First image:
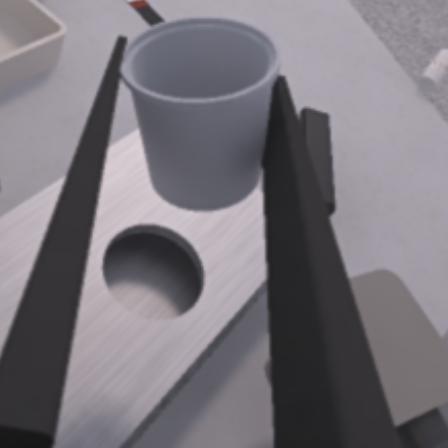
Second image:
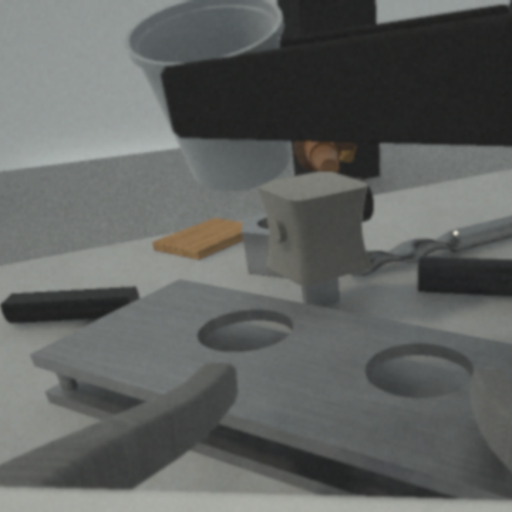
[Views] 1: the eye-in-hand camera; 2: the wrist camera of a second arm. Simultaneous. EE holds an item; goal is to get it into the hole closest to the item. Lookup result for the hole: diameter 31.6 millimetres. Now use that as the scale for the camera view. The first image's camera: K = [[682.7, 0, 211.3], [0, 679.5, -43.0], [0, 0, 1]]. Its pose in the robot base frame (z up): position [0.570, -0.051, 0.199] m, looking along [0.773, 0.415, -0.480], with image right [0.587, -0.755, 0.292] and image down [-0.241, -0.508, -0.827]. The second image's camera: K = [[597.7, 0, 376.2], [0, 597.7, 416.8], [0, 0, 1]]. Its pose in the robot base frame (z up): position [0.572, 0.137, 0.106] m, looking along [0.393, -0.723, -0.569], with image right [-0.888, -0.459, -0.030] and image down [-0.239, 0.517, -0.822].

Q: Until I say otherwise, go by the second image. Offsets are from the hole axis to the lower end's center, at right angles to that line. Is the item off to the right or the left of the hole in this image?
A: The right

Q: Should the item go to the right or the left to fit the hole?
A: It should go to the left.

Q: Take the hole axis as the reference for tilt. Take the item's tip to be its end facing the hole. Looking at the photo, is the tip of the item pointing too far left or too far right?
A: It's pointing too far right.

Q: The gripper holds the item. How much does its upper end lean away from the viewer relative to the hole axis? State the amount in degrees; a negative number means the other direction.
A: -19

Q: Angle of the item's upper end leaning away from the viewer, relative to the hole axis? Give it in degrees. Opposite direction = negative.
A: -19

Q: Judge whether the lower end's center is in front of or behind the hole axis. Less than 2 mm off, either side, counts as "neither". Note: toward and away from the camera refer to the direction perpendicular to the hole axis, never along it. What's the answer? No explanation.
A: neither

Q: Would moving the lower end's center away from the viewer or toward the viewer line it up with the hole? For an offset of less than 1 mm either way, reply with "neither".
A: neither
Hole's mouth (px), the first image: (154, 269)
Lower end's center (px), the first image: (205, 170)
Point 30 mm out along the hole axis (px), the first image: (181, 203)
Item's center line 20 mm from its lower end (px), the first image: (202, 106)
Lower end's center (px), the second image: (242, 161)
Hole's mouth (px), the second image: (245, 329)
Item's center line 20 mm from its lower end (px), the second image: (221, 89)
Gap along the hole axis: 51.6 mm
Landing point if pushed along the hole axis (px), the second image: (266, 326)
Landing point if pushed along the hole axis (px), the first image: (154, 290)
